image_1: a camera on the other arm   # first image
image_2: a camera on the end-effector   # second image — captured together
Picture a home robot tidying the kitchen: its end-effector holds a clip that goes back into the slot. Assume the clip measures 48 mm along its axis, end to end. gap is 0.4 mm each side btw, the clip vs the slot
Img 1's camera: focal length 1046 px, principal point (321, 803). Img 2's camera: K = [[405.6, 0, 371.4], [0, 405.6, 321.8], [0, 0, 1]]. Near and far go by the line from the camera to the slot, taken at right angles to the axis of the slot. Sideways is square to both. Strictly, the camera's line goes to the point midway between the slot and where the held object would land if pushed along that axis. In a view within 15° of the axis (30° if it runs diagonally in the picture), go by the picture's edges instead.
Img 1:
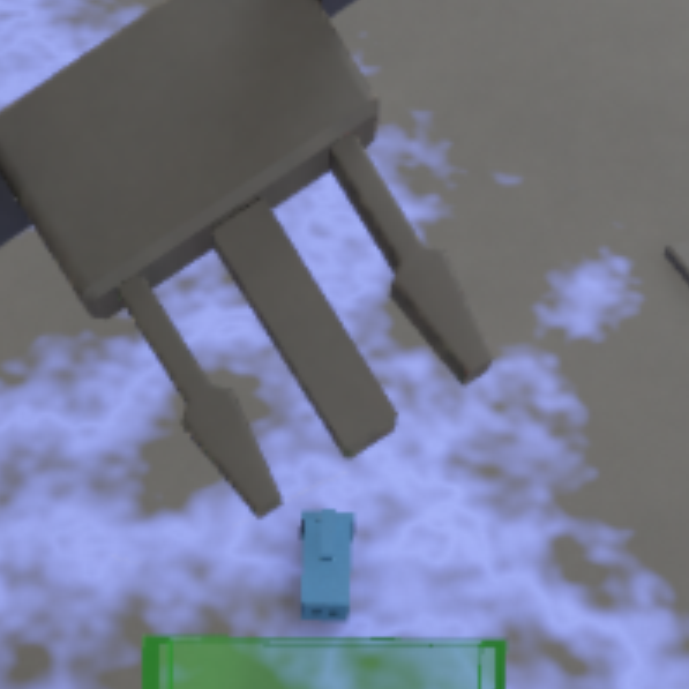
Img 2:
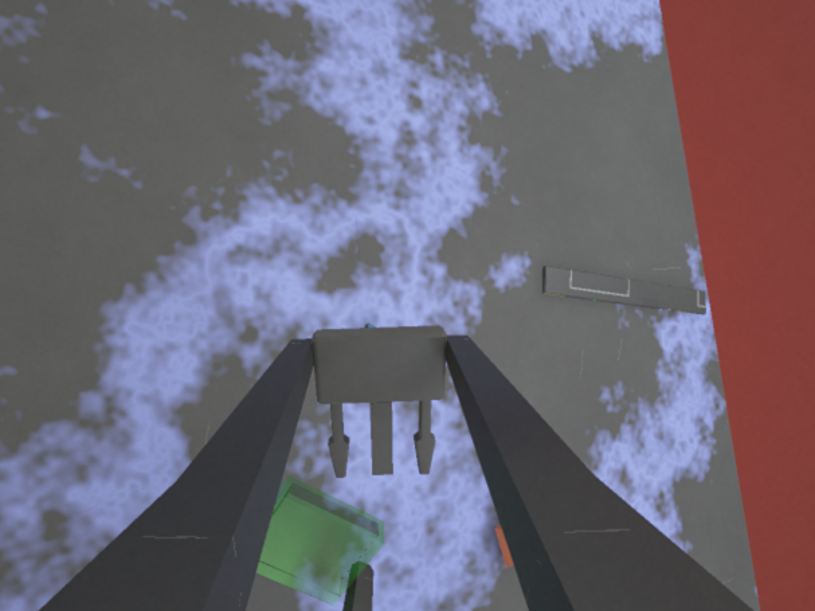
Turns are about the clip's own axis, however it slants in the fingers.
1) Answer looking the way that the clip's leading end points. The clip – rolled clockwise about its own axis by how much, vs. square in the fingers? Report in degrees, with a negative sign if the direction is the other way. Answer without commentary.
-2

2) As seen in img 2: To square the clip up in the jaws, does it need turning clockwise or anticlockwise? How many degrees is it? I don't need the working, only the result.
2° clockwise

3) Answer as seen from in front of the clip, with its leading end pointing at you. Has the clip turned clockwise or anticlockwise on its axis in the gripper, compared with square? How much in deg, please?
2° clockwise

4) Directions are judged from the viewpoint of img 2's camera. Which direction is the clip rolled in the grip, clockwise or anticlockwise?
Anticlockwise

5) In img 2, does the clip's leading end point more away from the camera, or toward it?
Away
